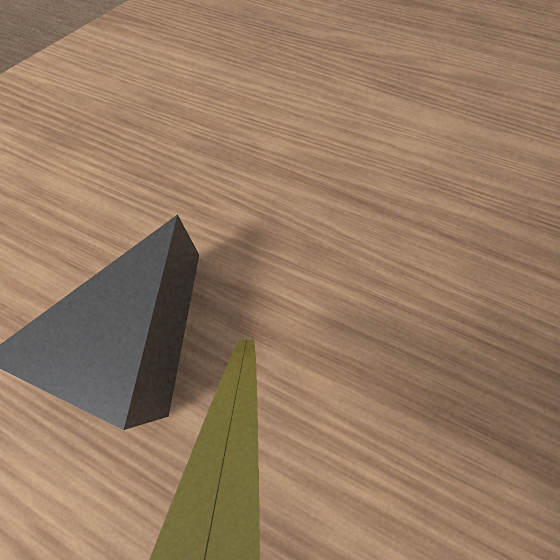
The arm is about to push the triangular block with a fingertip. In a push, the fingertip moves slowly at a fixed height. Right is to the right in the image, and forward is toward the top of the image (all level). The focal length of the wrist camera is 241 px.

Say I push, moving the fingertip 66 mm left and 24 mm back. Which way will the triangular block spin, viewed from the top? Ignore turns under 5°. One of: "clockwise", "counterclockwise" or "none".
clockwise

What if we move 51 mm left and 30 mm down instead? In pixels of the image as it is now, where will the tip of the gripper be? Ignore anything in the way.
(156, 352)

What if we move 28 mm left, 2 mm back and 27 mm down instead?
(197, 355)

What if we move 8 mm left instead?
(229, 344)

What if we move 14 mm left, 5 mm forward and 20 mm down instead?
(223, 340)

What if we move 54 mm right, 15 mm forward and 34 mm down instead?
(346, 328)
